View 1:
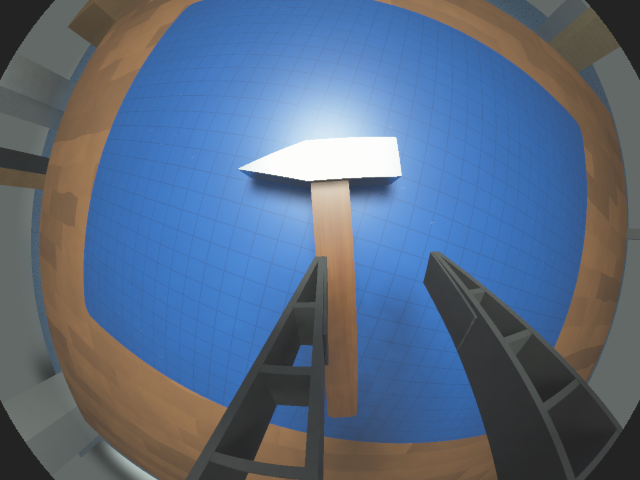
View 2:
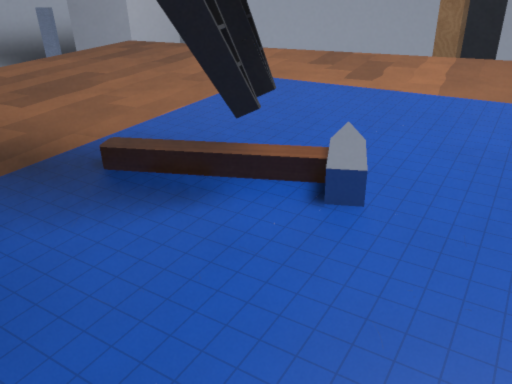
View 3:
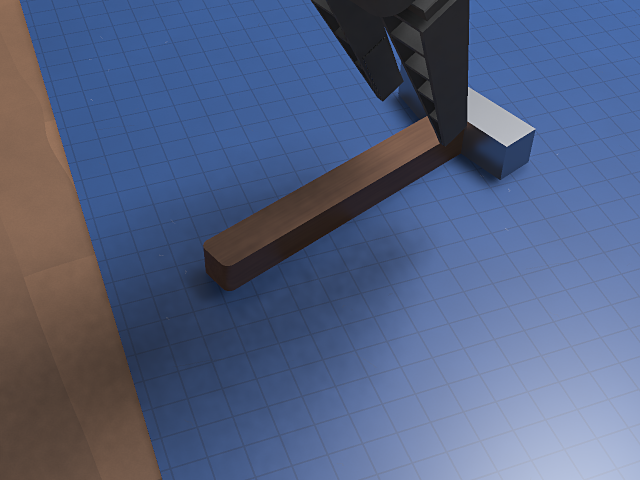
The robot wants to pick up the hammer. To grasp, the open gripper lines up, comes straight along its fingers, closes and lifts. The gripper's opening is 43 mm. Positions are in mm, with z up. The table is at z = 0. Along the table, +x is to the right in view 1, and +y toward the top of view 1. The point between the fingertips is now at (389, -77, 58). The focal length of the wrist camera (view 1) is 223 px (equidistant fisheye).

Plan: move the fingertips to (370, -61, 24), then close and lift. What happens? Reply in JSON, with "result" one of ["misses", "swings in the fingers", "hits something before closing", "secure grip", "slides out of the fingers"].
{"result": "misses"}
